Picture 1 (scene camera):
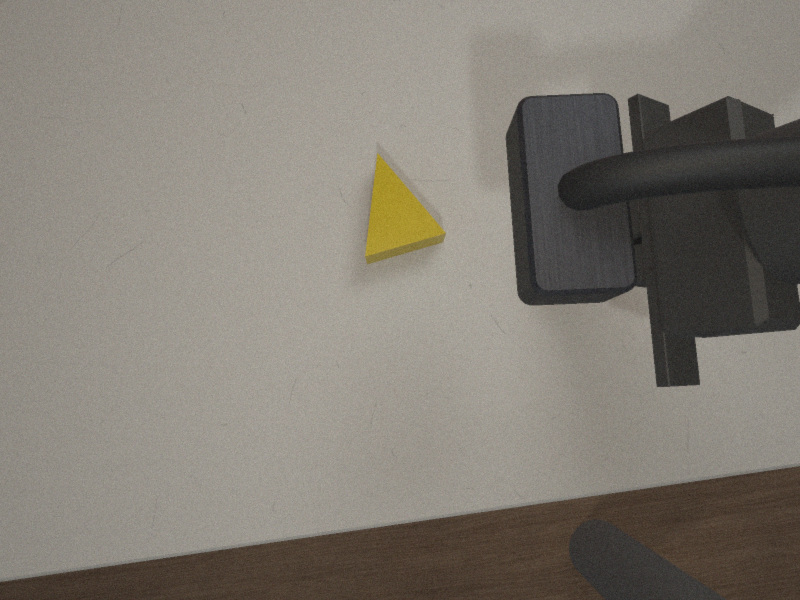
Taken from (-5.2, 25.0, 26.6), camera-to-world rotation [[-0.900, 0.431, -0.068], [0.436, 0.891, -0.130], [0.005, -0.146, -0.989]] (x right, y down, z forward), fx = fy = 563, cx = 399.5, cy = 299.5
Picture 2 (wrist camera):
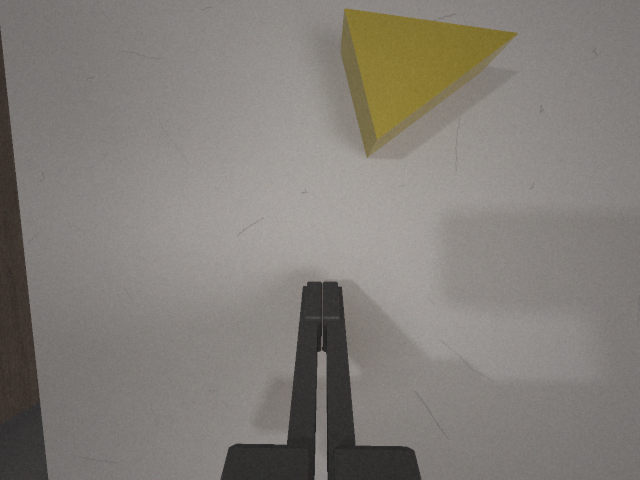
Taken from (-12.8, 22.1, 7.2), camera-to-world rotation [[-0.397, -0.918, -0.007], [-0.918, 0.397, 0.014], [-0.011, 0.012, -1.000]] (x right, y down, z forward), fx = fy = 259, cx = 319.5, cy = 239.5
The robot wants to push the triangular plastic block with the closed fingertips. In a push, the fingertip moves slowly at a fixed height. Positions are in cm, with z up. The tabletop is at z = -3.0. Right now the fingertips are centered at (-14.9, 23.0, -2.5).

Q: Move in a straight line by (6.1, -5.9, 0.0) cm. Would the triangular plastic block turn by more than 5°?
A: Yes
